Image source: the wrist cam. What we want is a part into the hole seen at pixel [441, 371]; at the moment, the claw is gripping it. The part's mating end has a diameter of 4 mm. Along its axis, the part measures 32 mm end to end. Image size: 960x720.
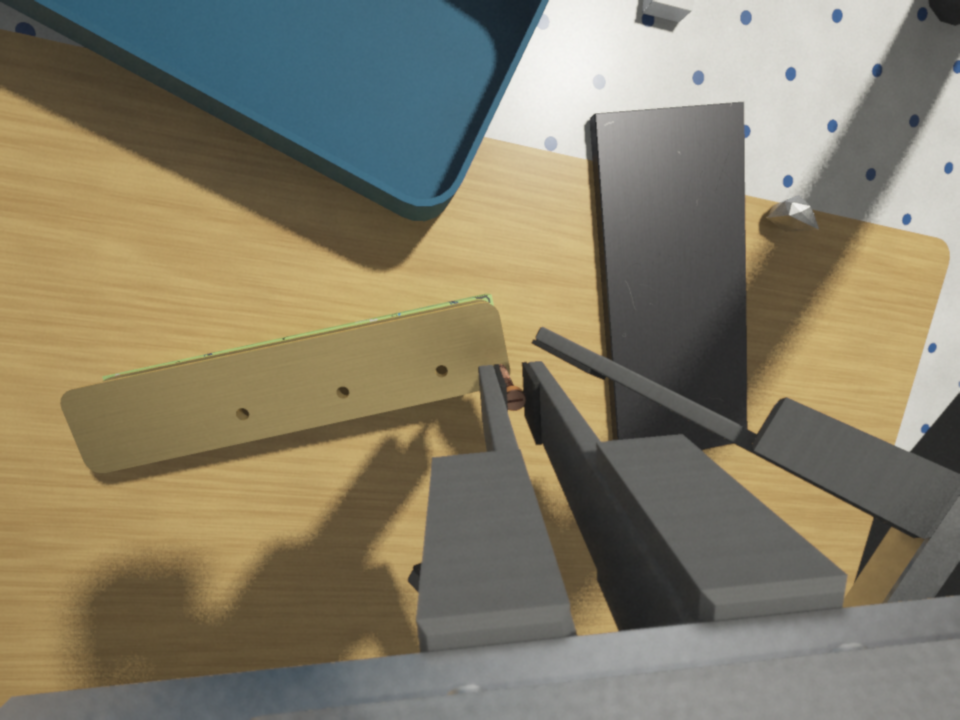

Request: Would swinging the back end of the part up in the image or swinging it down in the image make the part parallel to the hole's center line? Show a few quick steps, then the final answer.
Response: Tip at [500, 368]
30 mm back along its center line: [513, 398]
If it were straight, that would be at [512, 388]
The difference has a component of 10.5 px down in the image
At about 3.02 px/mm, that's 10.5 / 3.02 = 3.5 mm
Its back end leans asin(3.5 / 30) = 7° that way, so its tip points up in the image
So: up

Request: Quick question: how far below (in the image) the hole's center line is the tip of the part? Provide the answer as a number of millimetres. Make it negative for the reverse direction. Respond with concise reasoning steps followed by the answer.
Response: Tip at [500, 368], hole at [441, 371]
Gap along the axis ≈ 11.7 mm
Pushed straight in, it lands at [497, 362]
Its miss has a component of 7.7 px up in the image
Scale that way ≈ 2.39 px/mm
Offset = 7.7 / 2.39 = 3.2 mm
So: -3.2

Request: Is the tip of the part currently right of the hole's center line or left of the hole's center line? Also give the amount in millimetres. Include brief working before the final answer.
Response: Tip at [500, 368], hole at [441, 371]
Gap along the axis ≈ 11.7 mm
Pushed straight in, it lands at [497, 362]
Its miss has a component of 55.6 px right
Scale that way ≈ 2.44 px/mm
Offset = 55.6 / 2.44 = 22.8 mm
So: right, 22.8 mm

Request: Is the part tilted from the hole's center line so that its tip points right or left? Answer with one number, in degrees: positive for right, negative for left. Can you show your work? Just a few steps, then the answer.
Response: Tip at [500, 368]
30 mm back along its center line: [513, 398]
If it were straight, that would be at [512, 388]
The difference has a component of 2.0 px right
At about 3.09 px/mm, that's 2.0 / 3.09 = 0.6 mm
Its back end leans asin(0.6 / 30) = 1° that way, so its tip points left
So: -1

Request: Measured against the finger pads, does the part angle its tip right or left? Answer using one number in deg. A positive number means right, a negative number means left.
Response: -2
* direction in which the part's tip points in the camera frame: [-0.10, -0.30, 0.95]
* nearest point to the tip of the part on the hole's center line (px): [441, 377]
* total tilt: 7°
